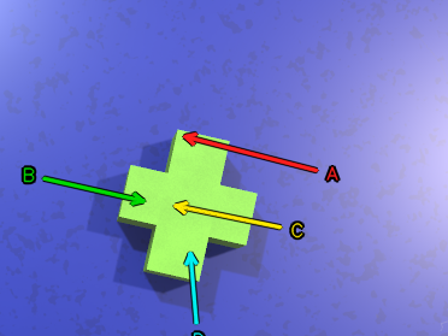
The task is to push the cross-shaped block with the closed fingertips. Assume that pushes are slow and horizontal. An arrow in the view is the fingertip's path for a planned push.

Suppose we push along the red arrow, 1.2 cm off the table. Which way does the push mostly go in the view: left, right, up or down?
left

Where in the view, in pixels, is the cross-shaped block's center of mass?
[185, 207]

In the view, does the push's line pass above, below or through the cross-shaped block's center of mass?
Above it

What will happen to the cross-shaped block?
It slides, and turns counterclockwise by about 30° (seen from above).
